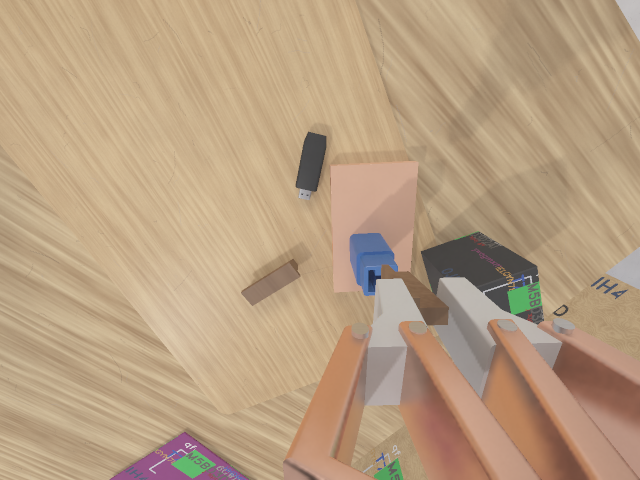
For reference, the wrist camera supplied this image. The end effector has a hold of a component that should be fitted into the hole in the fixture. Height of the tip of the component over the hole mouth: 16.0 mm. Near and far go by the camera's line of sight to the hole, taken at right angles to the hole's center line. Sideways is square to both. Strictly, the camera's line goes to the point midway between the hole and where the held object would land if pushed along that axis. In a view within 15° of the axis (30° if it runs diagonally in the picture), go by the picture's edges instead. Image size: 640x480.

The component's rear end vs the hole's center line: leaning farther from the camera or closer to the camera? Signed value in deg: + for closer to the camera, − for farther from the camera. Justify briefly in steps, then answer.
Tip at (394, 277)
30 mm back along its center line: (415, 301)
If it were straight, that would be at (415, 314)
The difference has a component of 10.9 px closer to the camera
At about 2.15 px/mm, that's 10.9 / 2.15 = 5.1 mm
Its rear end leans asin(5.1 / 30) = 10° that way, so its tip points farther from the camera
Answer: 10
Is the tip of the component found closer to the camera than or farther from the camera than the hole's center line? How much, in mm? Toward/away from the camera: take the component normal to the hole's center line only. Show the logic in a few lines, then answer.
Tip at (394, 277), hole at (380, 280)
Gap along the axis ≈ 16.0 mm
Pushed straight in, it lands at (386, 263)
Its miss has a component of 13.2 px closer to the camera
Scale that way ≈ 1.61 px/mm
Offset = 13.2 / 1.61 = 8.2 mm
Answer: 8.2 mm closer
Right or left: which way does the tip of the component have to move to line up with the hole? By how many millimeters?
7.1 mm left
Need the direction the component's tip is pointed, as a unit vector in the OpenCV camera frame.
[-0.02, -0.16, 0.99]
